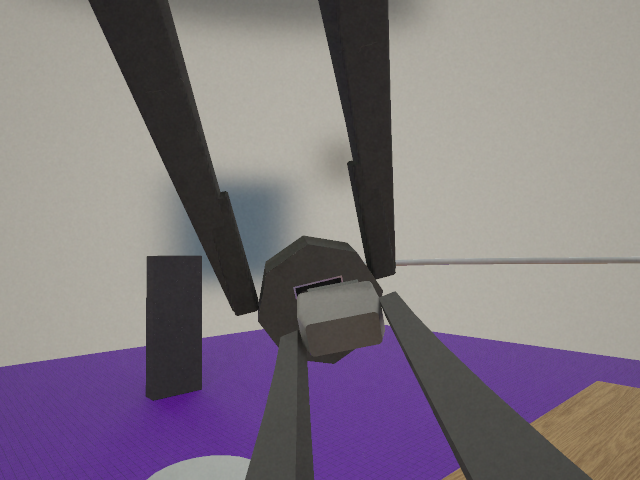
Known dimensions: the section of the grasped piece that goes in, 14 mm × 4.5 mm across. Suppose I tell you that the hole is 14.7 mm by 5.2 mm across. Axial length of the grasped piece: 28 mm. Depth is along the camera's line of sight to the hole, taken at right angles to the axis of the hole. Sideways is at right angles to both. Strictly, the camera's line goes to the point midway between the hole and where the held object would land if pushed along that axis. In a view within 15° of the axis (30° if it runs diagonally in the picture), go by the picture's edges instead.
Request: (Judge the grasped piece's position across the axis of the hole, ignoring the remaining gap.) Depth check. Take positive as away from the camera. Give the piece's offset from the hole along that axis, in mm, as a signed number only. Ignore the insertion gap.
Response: -3.4

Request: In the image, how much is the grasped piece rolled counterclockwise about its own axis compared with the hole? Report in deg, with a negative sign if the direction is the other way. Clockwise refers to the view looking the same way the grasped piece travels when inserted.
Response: -1

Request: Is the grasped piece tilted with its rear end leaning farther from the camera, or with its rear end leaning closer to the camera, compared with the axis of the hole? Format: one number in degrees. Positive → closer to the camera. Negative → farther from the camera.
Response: 0

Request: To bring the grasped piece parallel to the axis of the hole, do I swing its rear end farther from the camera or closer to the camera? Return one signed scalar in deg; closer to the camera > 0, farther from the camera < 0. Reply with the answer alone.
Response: 0

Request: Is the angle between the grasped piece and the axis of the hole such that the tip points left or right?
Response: Right

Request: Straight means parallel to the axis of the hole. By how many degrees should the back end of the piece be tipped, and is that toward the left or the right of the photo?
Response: 5°, toward the right.

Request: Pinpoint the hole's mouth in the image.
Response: (319, 290)

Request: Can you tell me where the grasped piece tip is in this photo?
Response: (333, 291)

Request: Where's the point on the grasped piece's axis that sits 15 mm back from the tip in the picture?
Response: (338, 312)

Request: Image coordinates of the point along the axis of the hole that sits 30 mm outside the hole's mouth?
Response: (335, 325)

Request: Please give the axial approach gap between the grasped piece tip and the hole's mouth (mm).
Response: 16.5

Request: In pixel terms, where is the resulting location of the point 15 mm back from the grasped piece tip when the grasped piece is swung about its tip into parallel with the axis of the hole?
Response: (343, 309)

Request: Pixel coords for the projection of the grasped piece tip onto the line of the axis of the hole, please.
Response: (327, 307)

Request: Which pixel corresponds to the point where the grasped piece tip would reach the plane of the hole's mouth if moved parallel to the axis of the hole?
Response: (325, 276)
